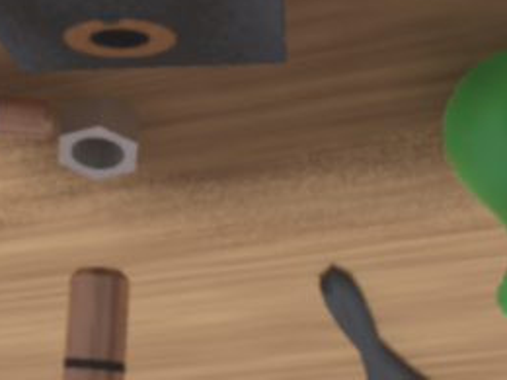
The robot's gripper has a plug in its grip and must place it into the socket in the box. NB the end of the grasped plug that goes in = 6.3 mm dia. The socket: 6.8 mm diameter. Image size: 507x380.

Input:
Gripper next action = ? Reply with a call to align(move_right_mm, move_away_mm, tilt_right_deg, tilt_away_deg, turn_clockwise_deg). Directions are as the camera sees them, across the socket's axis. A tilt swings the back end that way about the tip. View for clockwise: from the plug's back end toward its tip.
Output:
align(1.6, -7.7, 3, -2, 0)
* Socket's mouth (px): (119, 38)
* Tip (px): (100, 269)
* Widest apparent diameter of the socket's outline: 63 px
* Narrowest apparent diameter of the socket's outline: 21 px
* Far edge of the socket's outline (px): (119, 48)
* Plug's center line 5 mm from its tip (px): (97, 319)
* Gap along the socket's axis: 23.0 mm
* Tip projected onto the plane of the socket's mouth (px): (104, 60)
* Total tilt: 3°
